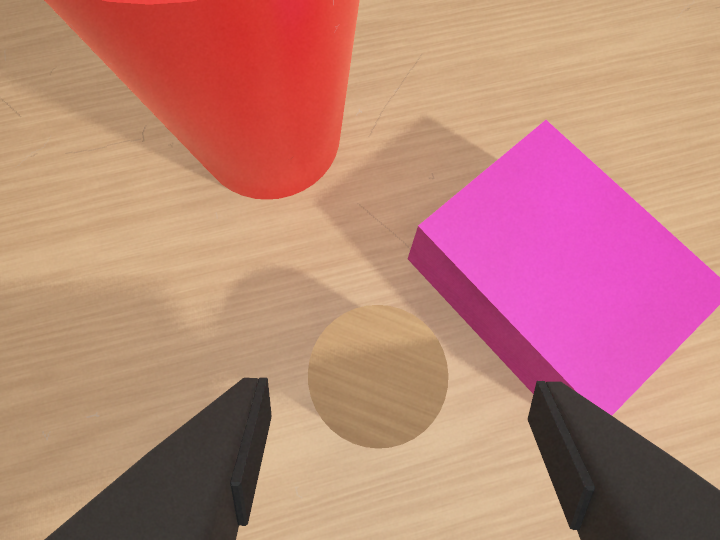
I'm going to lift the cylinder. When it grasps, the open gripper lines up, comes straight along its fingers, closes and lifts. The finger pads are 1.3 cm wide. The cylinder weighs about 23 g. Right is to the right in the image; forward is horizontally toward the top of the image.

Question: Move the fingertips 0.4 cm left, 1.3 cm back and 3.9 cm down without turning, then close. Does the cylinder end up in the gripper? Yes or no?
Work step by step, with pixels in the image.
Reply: Open fingertips: [277, 444] and [480, 446]
Their height above the table: 0.9 cm
Way in: clear.
The fingers overlap it by 0.5 cm from their tips.
They meet a corner or a slope.
That's too steep for friction to hold.
Answer: No
